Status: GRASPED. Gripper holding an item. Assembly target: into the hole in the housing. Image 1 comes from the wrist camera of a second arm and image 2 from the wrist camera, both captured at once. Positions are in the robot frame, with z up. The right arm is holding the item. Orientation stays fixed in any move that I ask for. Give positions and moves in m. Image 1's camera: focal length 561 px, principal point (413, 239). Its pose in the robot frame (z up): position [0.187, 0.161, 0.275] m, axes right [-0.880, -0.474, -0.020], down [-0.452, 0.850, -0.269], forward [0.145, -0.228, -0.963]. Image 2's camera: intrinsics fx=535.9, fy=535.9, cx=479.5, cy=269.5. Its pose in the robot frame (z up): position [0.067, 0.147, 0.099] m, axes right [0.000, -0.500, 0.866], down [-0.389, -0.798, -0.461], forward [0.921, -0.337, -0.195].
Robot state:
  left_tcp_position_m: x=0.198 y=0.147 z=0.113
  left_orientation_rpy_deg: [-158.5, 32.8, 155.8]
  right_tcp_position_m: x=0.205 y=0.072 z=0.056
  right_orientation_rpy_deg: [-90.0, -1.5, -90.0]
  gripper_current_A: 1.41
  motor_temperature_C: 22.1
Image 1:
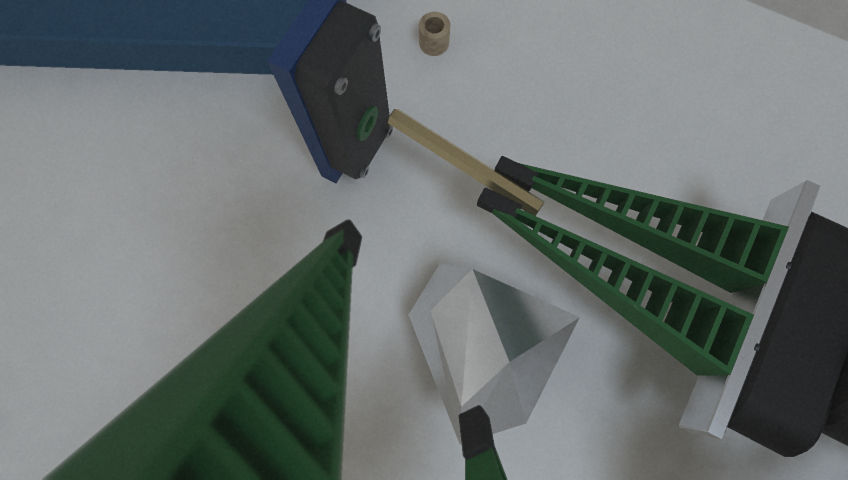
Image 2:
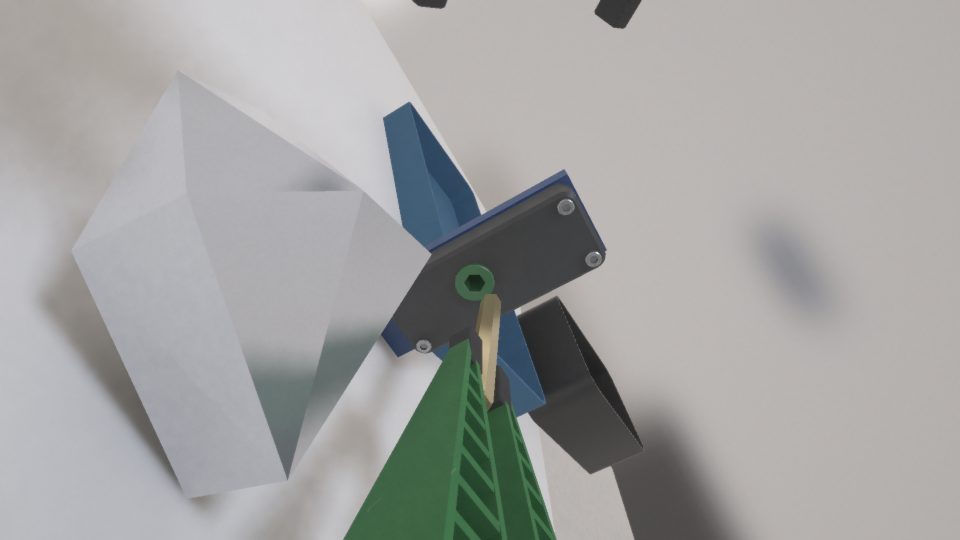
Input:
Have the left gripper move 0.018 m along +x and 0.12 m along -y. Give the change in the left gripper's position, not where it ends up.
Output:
x=0.018 y=-0.120 z=0.000
